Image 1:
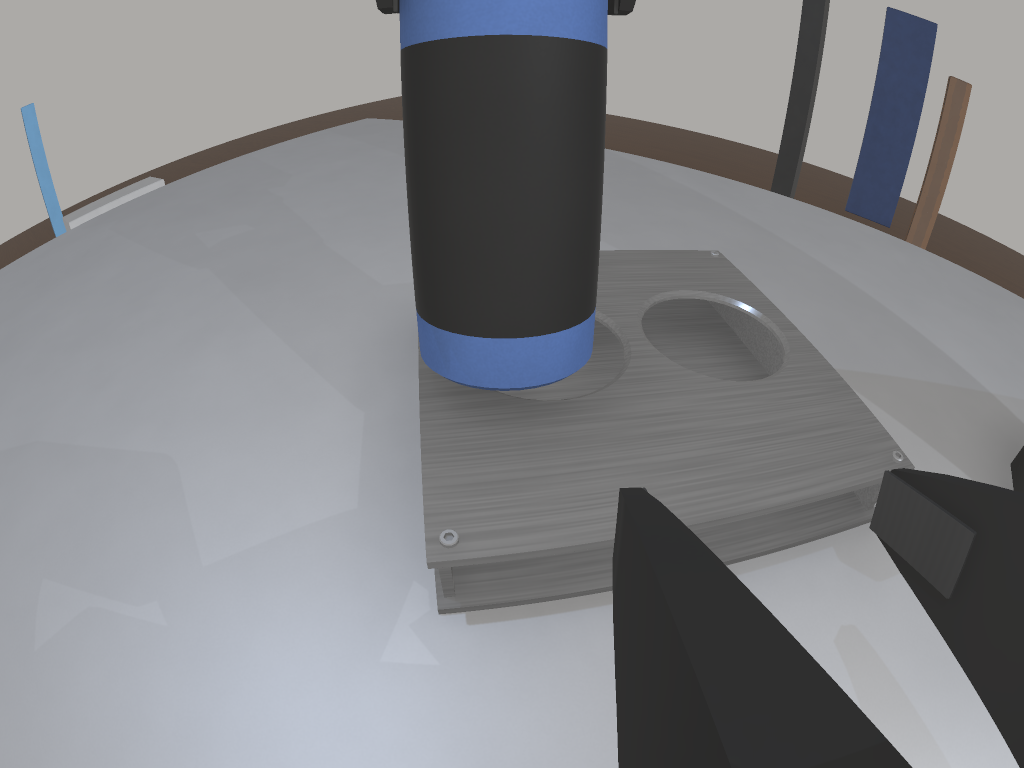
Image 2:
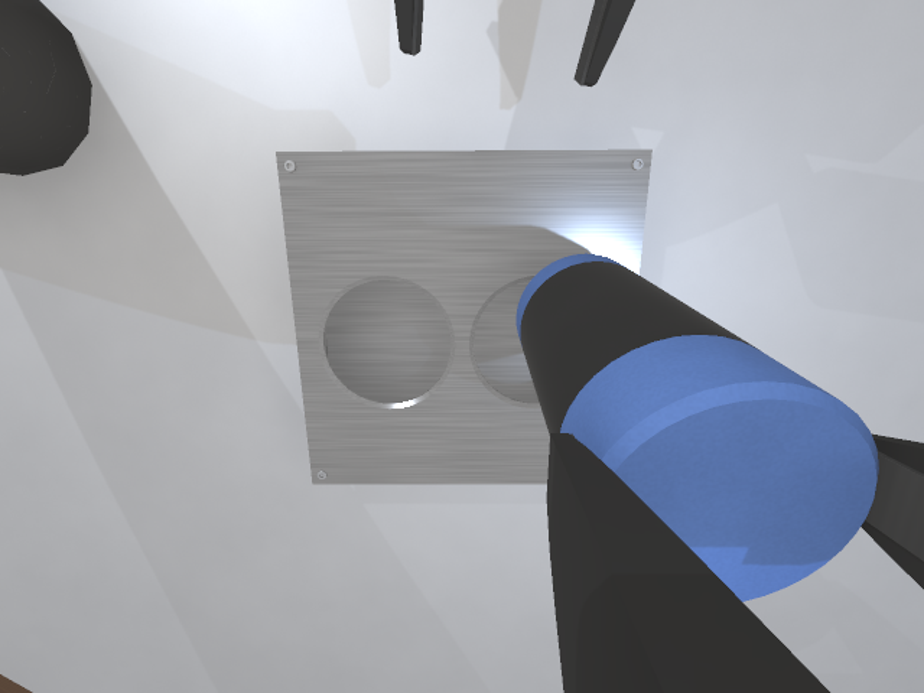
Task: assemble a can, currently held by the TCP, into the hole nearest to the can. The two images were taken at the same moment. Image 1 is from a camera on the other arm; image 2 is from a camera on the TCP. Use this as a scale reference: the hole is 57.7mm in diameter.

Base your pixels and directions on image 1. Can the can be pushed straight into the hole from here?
Not yet. Tilt the can's tail end 8.3° nearer to the camera, pivoting on its leading end. Move the can 11.1 mm to the right and 17.6 mm further from the camera. Then guide it straight in.
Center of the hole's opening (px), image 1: [541, 341]
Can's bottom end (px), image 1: [506, 349]
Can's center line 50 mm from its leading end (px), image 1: [504, 183]
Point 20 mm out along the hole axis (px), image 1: [544, 289]
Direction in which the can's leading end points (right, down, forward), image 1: [0.00, 0.86, 0.52]
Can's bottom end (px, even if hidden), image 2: [577, 315]
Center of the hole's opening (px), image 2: [538, 344]
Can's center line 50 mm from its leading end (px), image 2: [618, 368]
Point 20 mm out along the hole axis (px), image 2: [546, 357]
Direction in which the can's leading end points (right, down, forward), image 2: [0.01, -0.40, 0.92]
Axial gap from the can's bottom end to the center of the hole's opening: 8.6 mm
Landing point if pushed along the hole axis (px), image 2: [572, 311]
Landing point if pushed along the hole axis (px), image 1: [506, 371]
